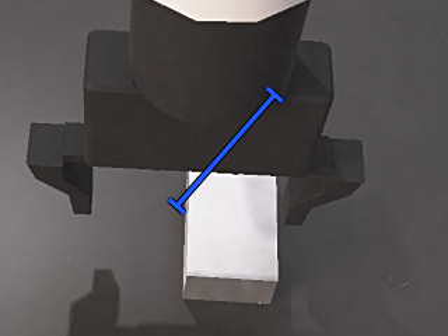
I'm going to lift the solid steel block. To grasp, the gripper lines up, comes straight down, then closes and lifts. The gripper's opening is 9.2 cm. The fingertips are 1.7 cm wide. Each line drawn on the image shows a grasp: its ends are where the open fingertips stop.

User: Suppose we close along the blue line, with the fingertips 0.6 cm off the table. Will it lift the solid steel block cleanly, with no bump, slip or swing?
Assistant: No.
